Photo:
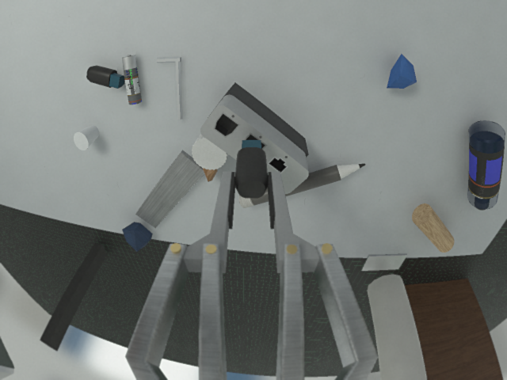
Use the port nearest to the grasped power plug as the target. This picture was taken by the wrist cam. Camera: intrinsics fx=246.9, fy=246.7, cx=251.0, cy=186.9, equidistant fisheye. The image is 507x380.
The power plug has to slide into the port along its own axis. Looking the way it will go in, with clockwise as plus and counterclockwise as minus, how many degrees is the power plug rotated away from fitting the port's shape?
-38°

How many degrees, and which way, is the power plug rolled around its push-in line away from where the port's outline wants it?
38° counterclockwise.

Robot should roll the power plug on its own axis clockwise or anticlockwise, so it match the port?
clockwise

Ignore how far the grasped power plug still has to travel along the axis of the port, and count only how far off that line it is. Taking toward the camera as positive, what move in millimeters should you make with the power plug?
-1.7 mm

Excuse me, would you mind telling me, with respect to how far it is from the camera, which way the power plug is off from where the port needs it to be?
Too near the camera

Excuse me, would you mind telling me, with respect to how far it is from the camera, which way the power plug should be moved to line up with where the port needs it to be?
Farther from the camera

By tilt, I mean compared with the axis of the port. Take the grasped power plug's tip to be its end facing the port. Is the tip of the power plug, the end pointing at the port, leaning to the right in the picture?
No

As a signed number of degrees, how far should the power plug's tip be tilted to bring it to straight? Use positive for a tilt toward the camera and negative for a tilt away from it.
-4°
